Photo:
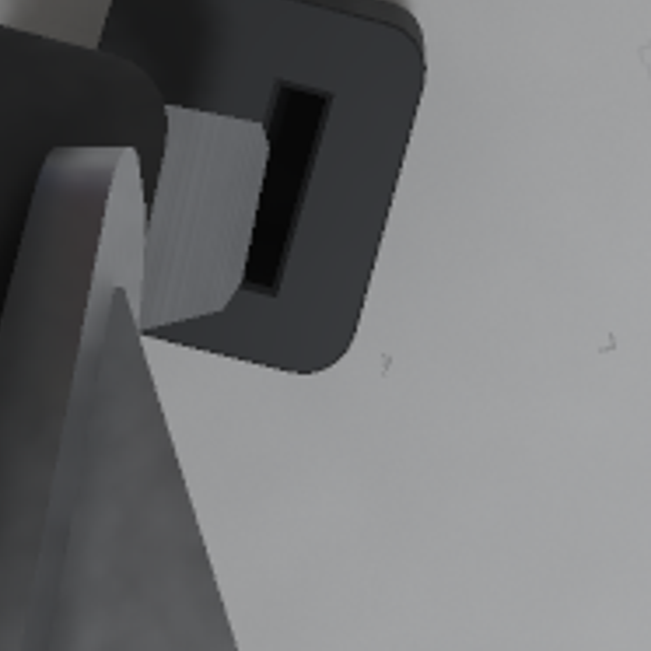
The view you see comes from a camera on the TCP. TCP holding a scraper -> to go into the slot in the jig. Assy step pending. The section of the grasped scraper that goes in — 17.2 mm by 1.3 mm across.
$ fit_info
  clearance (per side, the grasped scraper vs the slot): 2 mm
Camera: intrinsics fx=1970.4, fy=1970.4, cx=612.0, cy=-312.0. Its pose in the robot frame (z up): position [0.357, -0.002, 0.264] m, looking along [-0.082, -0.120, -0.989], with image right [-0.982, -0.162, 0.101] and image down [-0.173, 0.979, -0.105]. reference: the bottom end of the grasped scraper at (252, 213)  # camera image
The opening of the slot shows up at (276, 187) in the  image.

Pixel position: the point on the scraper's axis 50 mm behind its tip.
(118, 218)
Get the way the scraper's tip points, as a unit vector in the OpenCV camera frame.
[0.02, 0.25, 0.97]
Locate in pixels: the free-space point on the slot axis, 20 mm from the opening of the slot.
(262, 216)
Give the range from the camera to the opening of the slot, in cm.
22.5 cm
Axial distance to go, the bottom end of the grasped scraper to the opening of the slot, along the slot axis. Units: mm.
Hard to tell when looking along the axis: roughly 14 to 38 mm. A look from the side would help.
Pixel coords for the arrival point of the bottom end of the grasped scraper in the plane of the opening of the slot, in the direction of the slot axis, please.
(268, 182)
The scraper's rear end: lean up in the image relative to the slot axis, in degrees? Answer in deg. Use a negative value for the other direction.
8.5
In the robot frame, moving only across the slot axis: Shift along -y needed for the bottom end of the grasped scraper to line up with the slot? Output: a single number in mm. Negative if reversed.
-0.4
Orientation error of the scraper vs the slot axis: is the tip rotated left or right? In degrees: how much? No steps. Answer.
right, 6.9 degrees
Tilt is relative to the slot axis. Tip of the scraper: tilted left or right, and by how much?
Right by 6.9°
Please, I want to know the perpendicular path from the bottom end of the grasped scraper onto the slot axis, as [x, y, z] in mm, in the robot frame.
[-1.0, 0.4, 0.0]
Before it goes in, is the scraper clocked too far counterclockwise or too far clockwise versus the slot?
counterclockwise
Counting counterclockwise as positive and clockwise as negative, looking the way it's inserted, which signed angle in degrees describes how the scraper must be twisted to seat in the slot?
-5.2°
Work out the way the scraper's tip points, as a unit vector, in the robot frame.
[-0.14, 0.13, -0.98]
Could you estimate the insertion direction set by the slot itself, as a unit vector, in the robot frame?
[0.00, 0.00, -1.00]
